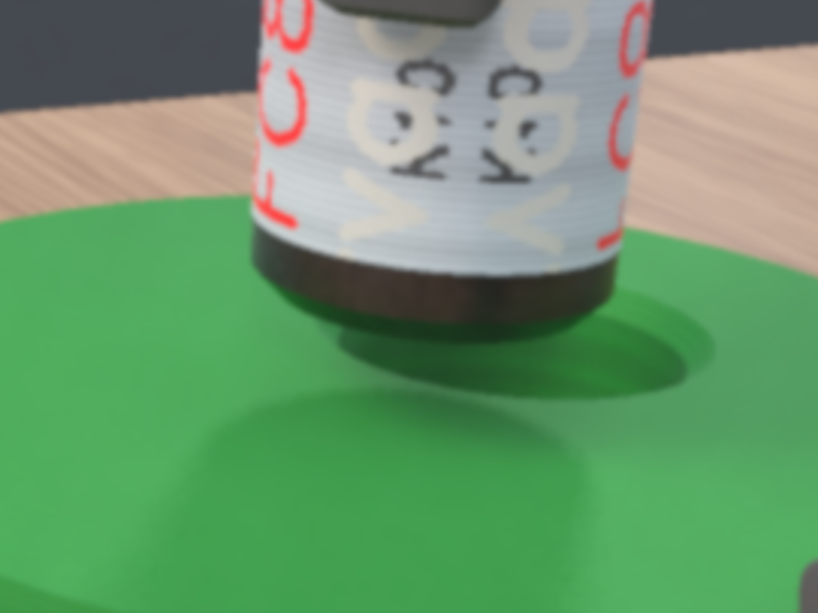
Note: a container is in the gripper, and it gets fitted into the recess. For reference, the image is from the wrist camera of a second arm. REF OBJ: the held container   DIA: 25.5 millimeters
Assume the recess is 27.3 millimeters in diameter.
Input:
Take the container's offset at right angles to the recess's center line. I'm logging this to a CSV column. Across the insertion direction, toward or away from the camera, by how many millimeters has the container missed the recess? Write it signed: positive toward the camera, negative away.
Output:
16

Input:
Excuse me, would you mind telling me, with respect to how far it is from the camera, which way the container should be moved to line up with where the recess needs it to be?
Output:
Farther from the camera

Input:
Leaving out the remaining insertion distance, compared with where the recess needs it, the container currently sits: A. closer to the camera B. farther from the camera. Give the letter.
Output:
A

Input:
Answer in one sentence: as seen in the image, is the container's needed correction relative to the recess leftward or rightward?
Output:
Its needed correction is rightward.

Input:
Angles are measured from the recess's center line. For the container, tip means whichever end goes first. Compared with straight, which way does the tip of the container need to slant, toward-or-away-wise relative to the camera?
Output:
Away from the camera
